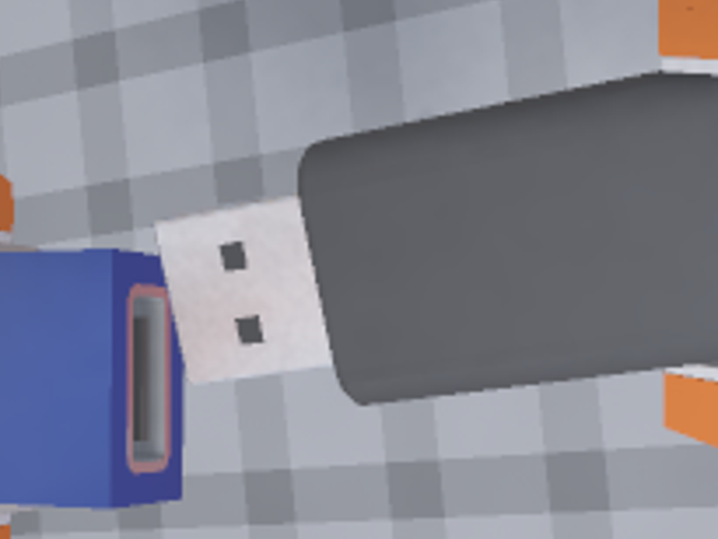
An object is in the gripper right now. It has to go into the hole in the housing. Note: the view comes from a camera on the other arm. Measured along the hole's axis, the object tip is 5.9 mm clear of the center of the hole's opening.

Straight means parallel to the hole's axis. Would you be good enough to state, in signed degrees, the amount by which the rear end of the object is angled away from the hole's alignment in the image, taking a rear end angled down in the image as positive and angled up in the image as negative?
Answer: -7.3°
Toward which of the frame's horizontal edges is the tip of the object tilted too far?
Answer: Toward the bottom edge
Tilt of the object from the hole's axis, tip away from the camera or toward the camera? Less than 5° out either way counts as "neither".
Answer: neither
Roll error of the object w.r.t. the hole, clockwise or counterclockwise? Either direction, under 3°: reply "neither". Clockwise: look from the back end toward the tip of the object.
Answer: Counterclockwise
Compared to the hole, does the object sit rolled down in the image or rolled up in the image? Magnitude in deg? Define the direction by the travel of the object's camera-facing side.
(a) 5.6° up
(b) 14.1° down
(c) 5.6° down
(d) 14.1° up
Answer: b
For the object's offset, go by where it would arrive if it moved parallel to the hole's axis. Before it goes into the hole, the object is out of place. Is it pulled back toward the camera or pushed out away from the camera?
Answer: Pulled back
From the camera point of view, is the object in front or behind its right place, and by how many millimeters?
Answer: In front, 6 mm
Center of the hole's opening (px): [148, 378]
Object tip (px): [181, 299]
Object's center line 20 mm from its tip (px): [448, 255]
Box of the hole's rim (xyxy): [131, 294, 164, 463]
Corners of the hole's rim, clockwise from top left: [132, 294], [164, 297], [164, 460], [131, 463]
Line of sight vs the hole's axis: 61.9°
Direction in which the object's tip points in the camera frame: [-0.88, 0.13, 0.46]
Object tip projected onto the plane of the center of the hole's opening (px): [111, 300]
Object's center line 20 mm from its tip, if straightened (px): [451, 293]
